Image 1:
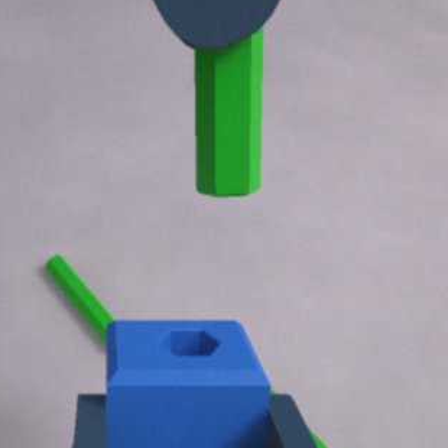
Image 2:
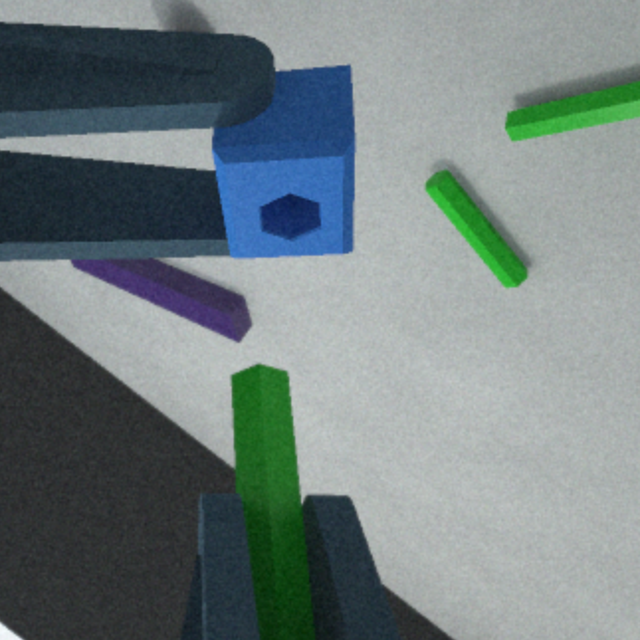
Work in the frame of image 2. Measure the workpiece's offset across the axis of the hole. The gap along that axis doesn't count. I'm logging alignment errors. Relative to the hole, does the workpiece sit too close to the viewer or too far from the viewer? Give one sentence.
It sits too far from the viewer.
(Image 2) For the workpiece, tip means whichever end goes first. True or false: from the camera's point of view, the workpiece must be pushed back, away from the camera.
False
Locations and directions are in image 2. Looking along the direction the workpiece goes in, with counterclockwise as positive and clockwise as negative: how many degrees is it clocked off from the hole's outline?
-3°
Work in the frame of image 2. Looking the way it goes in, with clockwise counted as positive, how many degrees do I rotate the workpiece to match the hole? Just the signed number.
-3
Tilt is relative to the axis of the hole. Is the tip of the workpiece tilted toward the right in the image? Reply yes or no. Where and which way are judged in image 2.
no
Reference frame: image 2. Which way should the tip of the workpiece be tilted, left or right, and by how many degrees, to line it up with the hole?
Right, 5 degrees
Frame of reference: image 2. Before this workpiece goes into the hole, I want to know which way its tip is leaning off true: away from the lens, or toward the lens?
Away from the lens
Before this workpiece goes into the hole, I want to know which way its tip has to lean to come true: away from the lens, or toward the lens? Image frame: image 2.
Toward the lens
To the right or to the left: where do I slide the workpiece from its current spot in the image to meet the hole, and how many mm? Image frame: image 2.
To the right, 4.1 mm
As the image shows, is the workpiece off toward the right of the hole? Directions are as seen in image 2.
No
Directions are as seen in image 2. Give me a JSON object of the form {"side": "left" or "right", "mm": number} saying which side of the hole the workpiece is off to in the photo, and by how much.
{"side": "left", "mm": 4.1}
